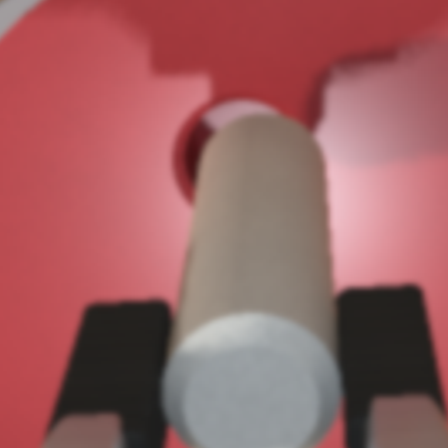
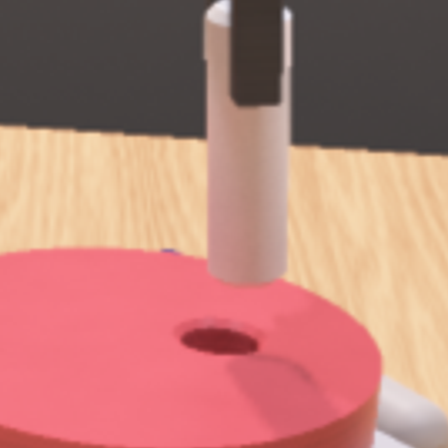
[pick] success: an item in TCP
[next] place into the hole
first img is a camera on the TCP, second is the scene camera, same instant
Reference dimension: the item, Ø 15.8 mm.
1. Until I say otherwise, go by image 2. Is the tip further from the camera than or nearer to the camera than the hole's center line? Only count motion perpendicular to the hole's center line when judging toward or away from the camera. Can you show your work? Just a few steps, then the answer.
Image 2: tip at (246, 277), hole at (220, 336)
Image 1: tip at (263, 166), hole at (242, 161)
Let g be the gap along the axis, d the offset away from image 2's camera, and s the offset to the right in image 2
s ≈ 4.1 mm
In image 2 it looks 12.0 mm out along the axis: 0.92 g + 0.39 d = 12.0
In image 1 it looks 2.8 mm across the axis (right is positive): -1.0 d + 0.01 s = 2.8
Solving: g = 14.2 mm, d = -2.8 mm
Answer: Nearer
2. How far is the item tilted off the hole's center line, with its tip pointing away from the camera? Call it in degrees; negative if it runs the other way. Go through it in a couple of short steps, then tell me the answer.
Tip at (246, 277)
30 mm back along its center line: (247, 134)
If it were straight, that would be at (261, 133)
The difference has a component of 1.1 px nearer to the camera
At about 1.64 px/mm, that's 1.1 / 1.64 = 0.7 mm
Its tail end leans asin(0.7 / 30) = 1° that way, so its tip points further from the camera
Answer: 1
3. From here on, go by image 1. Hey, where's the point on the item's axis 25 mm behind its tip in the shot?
(259, 252)
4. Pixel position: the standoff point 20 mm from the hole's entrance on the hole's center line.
(235, 207)
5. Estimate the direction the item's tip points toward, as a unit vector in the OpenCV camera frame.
[-0.04, -0.29, 0.96]
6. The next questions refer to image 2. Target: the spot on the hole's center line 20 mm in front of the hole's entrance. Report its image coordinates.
(229, 243)
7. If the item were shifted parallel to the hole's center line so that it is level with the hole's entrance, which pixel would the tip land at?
(240, 343)
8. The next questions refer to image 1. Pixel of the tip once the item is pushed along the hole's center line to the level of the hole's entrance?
(266, 136)
